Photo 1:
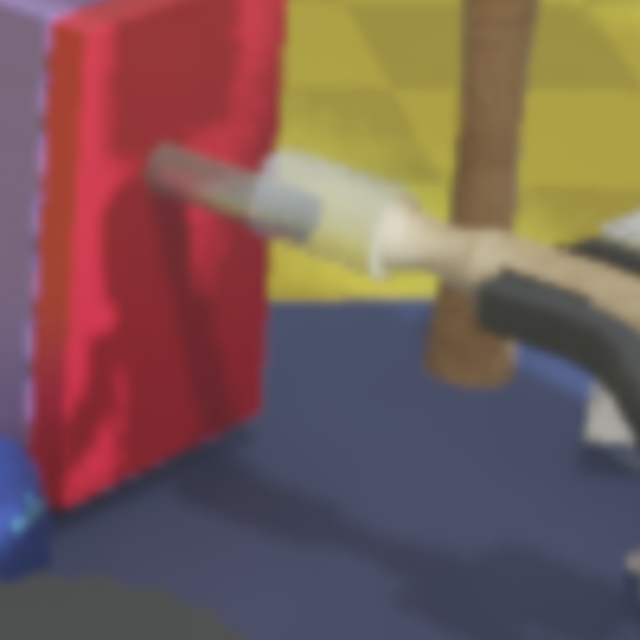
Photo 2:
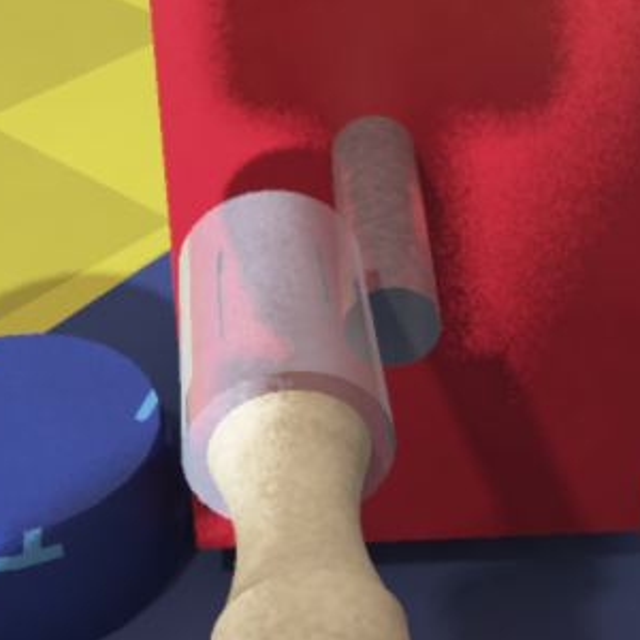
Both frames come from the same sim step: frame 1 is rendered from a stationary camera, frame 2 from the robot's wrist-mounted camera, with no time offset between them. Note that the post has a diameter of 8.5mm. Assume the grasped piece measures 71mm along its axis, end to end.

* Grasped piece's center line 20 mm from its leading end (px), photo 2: (287,432)
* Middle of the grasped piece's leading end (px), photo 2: (269,263)
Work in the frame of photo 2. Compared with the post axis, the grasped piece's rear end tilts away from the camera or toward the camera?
Away
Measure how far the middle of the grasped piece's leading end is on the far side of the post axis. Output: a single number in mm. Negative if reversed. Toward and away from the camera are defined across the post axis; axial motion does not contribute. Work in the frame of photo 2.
-7.8
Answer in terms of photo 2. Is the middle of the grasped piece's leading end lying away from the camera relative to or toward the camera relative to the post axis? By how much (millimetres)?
7.8 mm toward
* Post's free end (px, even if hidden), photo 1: (307,219)
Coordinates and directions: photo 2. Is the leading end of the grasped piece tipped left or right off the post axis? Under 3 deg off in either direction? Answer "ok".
Left
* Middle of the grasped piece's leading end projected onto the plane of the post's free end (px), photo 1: (272,192)
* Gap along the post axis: 0.7 mm
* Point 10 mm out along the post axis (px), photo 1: (358,237)
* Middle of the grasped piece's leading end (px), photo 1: (275,193)
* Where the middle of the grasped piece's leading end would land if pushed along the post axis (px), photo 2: (269,258)
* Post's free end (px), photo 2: (391,327)
